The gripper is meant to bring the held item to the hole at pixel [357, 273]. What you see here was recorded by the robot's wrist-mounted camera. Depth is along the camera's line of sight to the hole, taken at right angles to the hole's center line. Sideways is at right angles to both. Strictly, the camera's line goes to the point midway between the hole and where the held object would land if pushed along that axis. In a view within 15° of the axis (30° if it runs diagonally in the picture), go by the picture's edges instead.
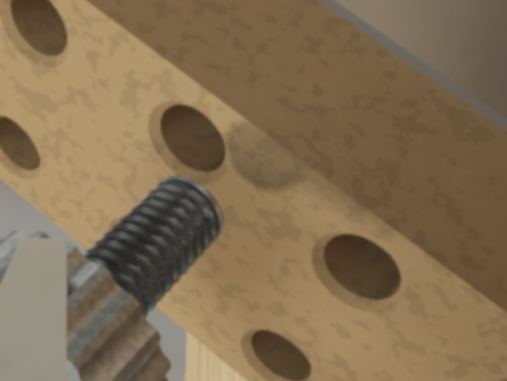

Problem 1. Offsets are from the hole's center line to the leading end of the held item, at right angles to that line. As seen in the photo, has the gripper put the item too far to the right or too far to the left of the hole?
It has put it too far to the left.

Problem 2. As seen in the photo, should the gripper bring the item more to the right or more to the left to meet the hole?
It should bring it more to the right.
